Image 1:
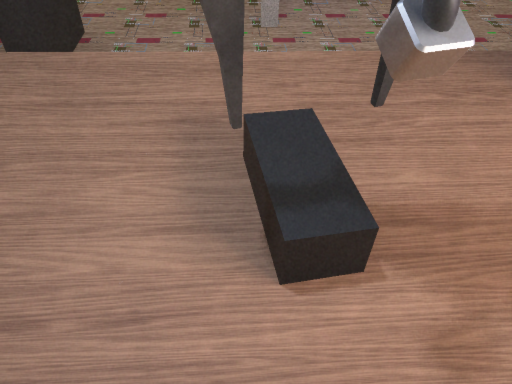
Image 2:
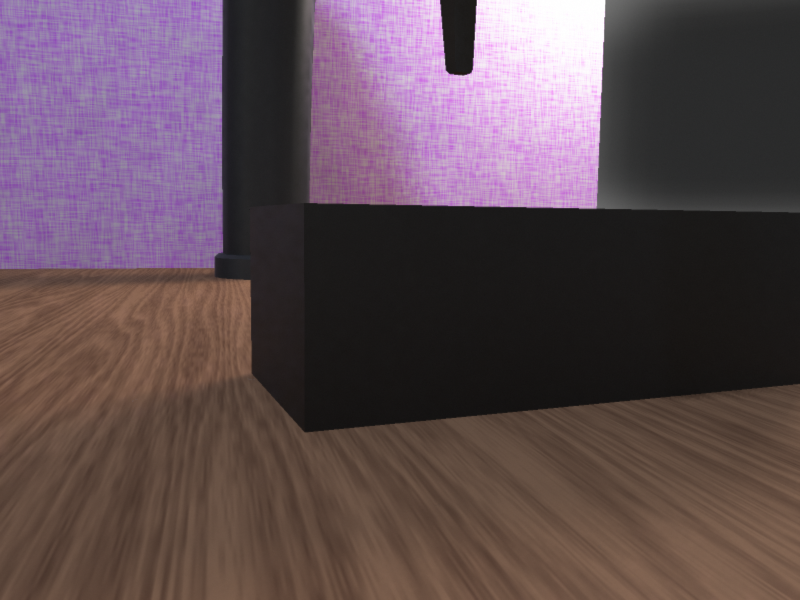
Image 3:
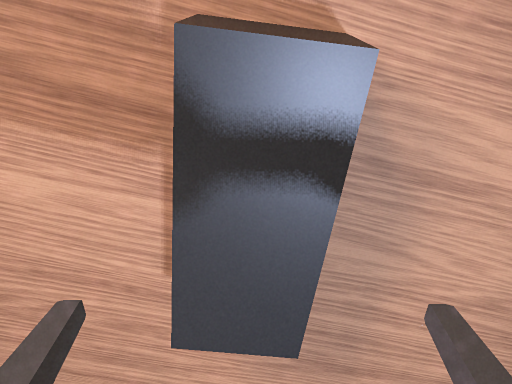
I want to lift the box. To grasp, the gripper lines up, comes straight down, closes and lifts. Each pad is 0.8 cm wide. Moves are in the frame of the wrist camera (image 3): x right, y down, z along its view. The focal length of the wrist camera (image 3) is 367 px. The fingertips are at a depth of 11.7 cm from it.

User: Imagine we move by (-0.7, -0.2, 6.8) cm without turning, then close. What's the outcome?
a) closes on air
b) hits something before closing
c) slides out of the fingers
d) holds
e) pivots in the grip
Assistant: d
